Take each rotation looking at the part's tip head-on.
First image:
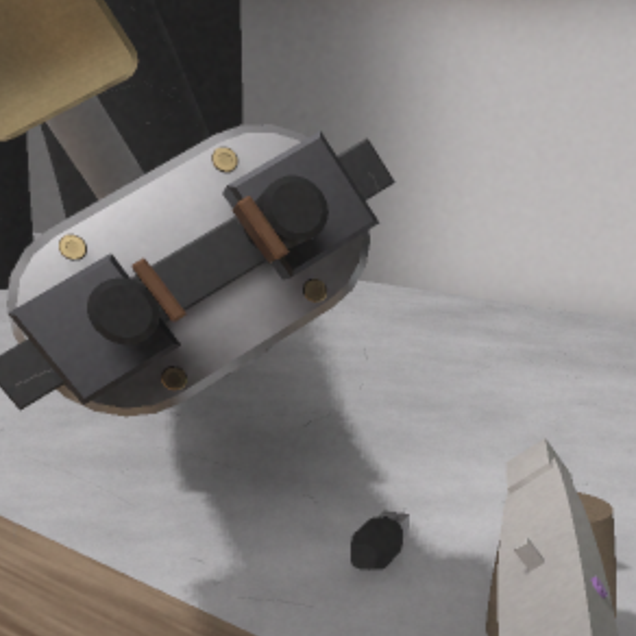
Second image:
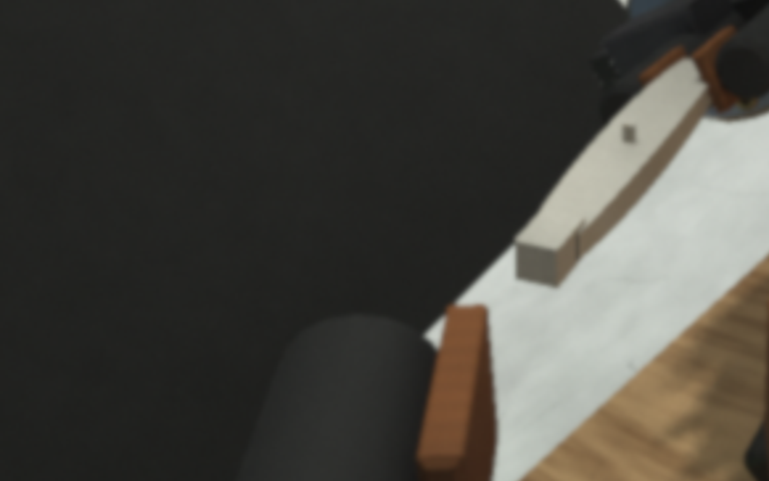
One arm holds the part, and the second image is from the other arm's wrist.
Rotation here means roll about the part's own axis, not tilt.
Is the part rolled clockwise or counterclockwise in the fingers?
Clockwise
